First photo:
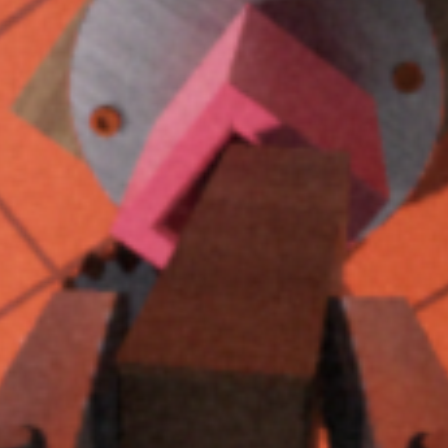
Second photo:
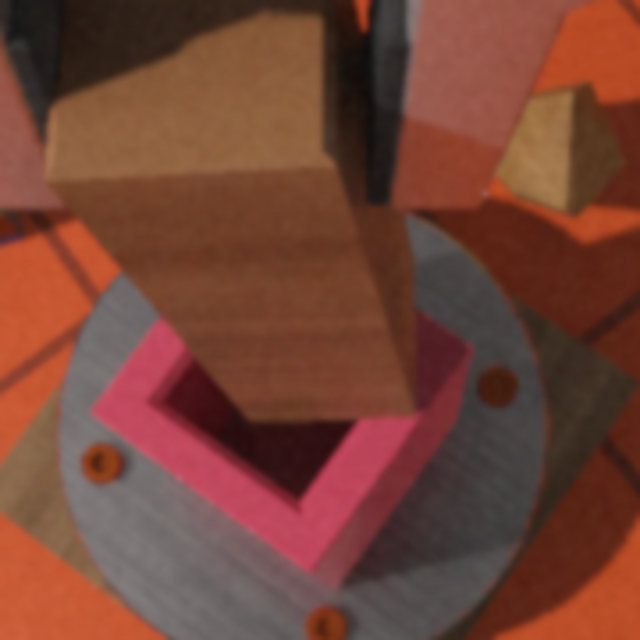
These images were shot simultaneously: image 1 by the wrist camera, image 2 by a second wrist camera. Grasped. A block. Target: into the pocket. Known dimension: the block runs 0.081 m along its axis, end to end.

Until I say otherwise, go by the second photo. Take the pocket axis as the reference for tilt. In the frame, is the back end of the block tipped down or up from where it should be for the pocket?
up
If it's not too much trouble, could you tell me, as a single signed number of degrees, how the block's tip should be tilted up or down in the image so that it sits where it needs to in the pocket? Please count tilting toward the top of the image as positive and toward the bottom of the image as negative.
+3°
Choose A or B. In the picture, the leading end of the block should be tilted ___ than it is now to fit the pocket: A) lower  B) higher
B
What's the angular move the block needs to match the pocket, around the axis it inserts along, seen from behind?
36 degrees clockwise
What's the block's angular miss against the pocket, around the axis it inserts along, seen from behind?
36 degrees counterclockwise
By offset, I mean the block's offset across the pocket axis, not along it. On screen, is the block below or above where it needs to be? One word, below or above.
above
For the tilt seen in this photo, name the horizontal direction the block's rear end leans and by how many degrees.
Left, 4°
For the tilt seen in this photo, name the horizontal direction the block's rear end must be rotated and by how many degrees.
Right, 4°
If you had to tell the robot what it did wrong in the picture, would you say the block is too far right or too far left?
I'd say it's too far right.
